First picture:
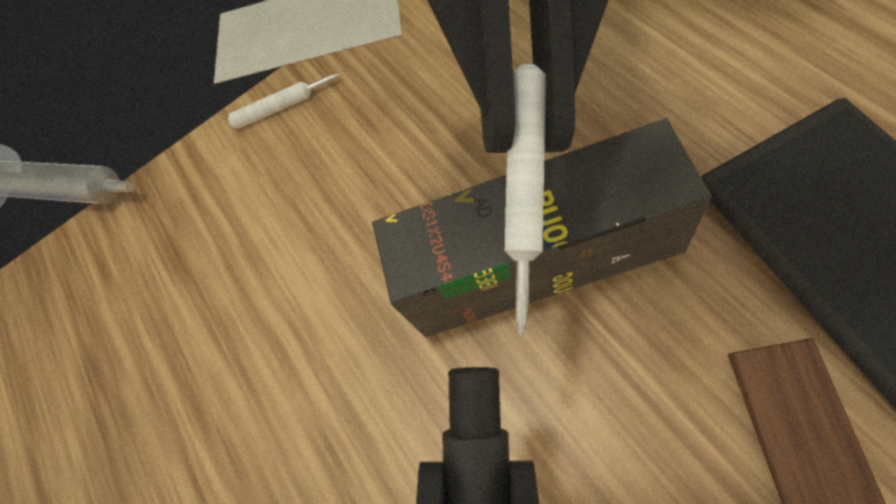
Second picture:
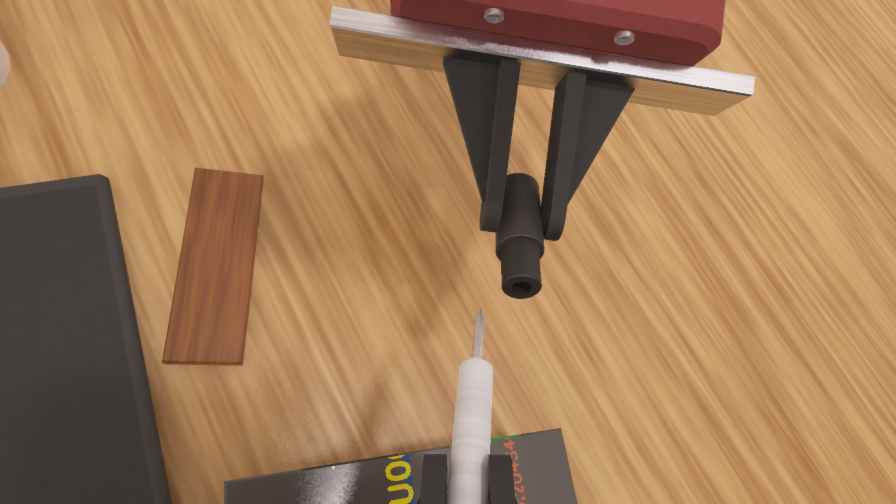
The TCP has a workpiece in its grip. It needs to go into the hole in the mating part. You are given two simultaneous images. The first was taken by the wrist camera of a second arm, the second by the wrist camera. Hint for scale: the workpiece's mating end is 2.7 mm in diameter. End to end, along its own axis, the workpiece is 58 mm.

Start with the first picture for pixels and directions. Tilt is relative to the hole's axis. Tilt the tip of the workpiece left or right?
Right
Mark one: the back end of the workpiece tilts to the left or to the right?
right
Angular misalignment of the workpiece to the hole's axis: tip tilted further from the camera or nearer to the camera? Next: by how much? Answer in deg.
further, 4 deg
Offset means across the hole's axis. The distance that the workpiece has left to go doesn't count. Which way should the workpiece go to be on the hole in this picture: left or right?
left
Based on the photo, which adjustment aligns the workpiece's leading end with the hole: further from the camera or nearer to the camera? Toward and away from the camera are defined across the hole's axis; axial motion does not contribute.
nearer
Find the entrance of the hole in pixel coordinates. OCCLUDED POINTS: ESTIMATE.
(473, 369)
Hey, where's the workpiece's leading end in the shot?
(521, 338)
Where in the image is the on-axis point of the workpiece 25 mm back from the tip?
(524, 220)
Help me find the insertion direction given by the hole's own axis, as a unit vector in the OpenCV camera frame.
[0.02, 0.99, -0.12]
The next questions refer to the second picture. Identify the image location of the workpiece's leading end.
(480, 308)
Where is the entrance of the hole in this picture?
(521, 287)
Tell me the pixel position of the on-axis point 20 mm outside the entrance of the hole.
(524, 355)
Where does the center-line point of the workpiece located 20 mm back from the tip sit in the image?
(475, 374)
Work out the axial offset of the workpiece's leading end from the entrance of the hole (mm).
6 mm
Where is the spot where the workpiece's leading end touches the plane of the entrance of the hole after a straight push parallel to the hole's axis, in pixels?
(480, 289)
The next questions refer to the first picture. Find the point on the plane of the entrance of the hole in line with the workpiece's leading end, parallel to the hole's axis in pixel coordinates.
(522, 366)
